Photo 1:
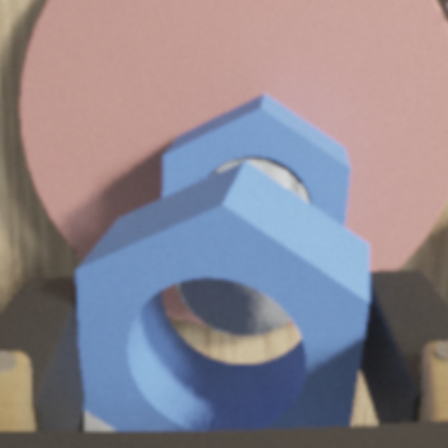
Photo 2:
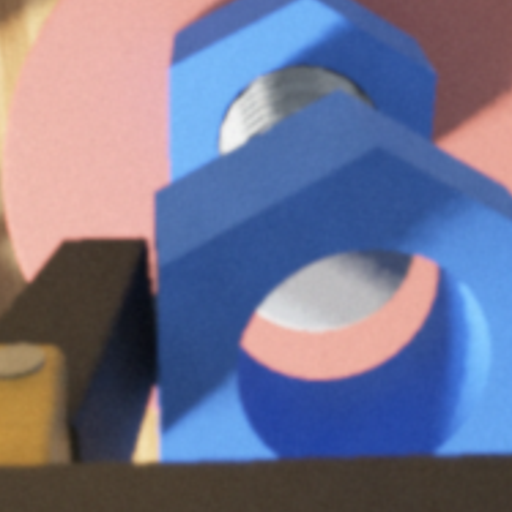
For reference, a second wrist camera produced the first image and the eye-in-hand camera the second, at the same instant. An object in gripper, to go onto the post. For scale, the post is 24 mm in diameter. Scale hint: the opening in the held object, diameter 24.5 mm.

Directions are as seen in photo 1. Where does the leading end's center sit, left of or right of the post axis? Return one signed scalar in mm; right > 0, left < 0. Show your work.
Leading end at (237, 296), post at (242, 276)
Gap along the axis ≈ 8.6 mm
Pushed straight on, it lands at (241, 276)
Its miss has a component of 1.4 px left
Scale that way ≈ 6.01 px/mm
Offset = 1.4 / 6.01 = 0.2 mm
=> -0.2

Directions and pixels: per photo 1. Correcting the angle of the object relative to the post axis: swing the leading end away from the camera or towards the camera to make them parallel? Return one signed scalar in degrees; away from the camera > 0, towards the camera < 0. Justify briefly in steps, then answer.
If it were straight, the object would be seen about 23° from end-on
It's seen about 27° from end-on
Its rear end leans 27 - 23 = 4° away from the camera, so its leading end points towards the camera
=> 4

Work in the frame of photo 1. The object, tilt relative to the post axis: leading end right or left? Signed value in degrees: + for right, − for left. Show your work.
Leading end at (237, 296)
20 mm back along its center line: (216, 359)
If it were straight, that would be at (227, 353)
The difference has a component of 10.4 px left
At about 7.45 px/mm, that's 10.4 / 7.45 = 1.4 mm
Its rear end leans asin(1.4 / 20) = 4° that way, so its leading end points right
=> 4
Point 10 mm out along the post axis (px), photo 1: (238, 299)
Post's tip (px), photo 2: (321, 248)
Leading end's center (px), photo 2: (330, 280)
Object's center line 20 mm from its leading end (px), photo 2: (365, 366)
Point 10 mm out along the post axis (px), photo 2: (329, 287)
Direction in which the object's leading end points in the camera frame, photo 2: [-0.19, -0.33, 0.93]
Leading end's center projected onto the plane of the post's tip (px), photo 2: (323, 248)
